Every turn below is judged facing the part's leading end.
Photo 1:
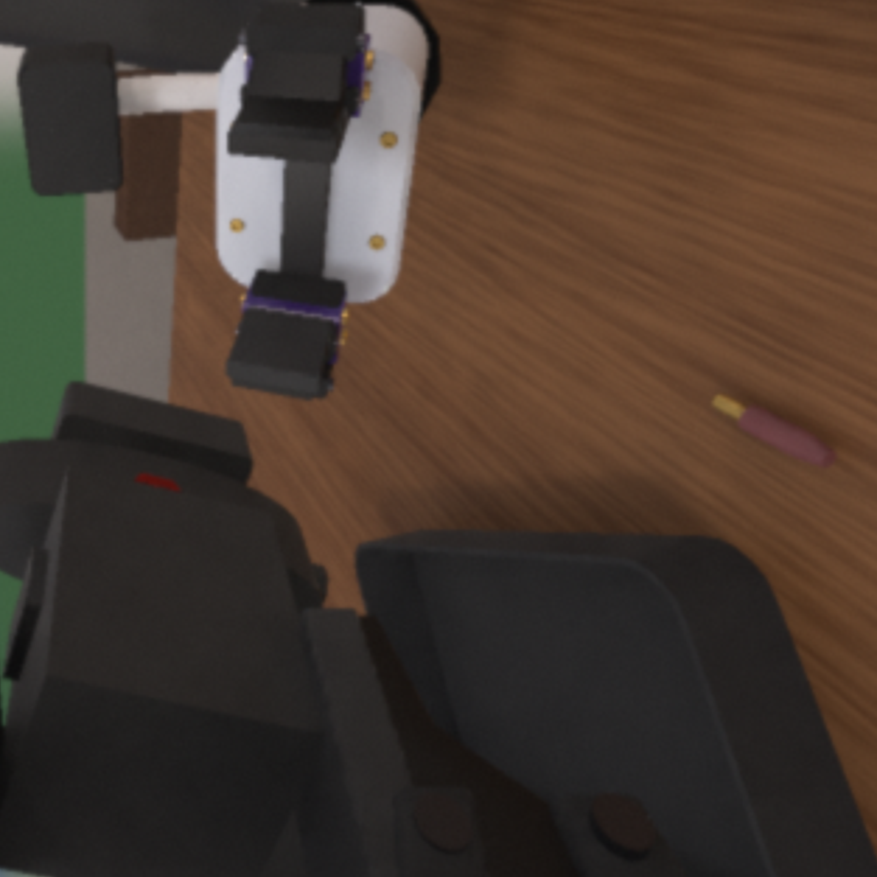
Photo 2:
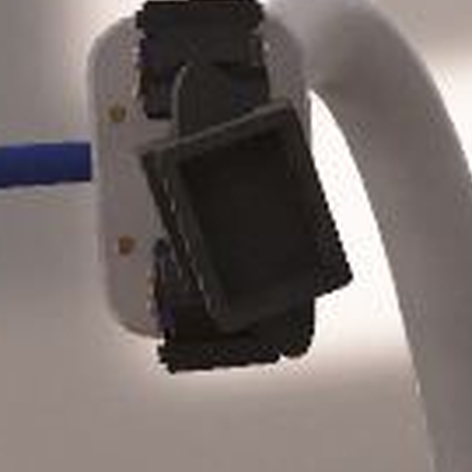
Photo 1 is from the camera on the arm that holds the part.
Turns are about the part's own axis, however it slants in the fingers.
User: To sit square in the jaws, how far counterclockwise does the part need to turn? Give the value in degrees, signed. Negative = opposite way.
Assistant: -16
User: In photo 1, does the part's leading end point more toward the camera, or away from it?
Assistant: away
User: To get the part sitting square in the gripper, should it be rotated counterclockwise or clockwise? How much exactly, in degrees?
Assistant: 16° clockwise
